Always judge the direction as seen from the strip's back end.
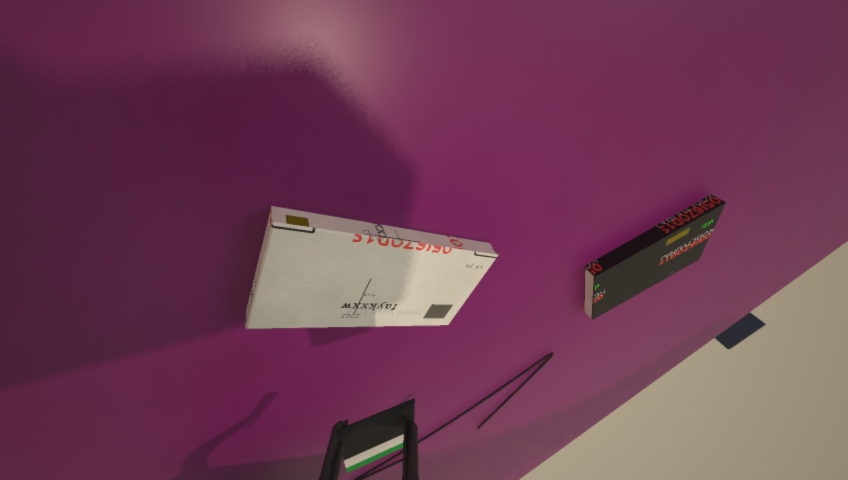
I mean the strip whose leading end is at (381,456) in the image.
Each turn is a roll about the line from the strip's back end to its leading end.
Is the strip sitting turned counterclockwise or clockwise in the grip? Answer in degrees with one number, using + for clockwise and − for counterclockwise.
-22.2
